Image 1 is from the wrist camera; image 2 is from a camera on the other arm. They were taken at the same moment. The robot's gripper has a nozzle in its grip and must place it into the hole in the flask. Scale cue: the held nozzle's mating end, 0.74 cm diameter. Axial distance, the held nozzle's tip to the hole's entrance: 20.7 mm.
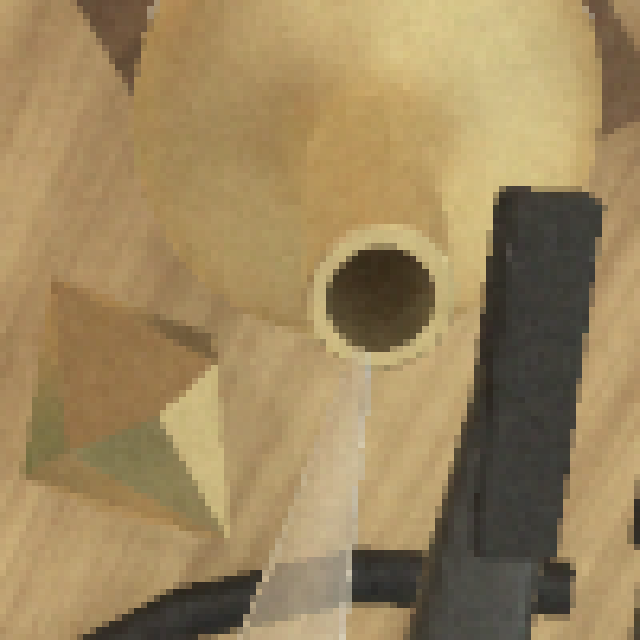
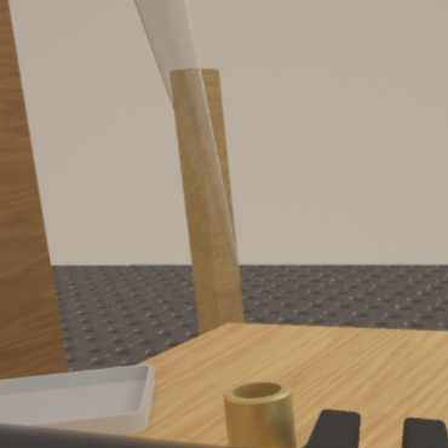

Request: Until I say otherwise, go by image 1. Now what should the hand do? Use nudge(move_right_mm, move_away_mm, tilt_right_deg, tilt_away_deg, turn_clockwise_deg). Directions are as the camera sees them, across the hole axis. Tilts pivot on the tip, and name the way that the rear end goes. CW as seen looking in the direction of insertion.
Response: nudge(1.7, 2.0, 9, -12, 0)
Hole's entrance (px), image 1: (380, 299)
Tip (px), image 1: (361, 358)
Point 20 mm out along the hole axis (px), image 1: (387, 380)
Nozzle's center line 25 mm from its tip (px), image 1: (312, 560)
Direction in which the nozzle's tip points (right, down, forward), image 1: [0.26, -0.63, 0.73]
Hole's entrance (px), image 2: (257, 390)
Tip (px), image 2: (234, 265)
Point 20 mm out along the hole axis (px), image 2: (245, 270)
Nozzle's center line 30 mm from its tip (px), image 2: (181, 75)
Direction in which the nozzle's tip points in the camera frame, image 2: [0.23, 0.86, 0.45]
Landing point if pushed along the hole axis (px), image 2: (246, 387)
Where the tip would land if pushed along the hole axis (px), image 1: (355, 276)
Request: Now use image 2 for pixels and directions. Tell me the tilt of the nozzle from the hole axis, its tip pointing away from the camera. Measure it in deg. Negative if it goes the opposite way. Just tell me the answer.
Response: 11.9
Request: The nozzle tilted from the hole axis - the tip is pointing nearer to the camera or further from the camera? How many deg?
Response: Further, 11.9 degrees
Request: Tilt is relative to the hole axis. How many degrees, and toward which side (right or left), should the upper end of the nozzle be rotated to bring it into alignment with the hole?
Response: 9.0° to the right
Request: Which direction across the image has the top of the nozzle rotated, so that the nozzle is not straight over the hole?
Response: Left
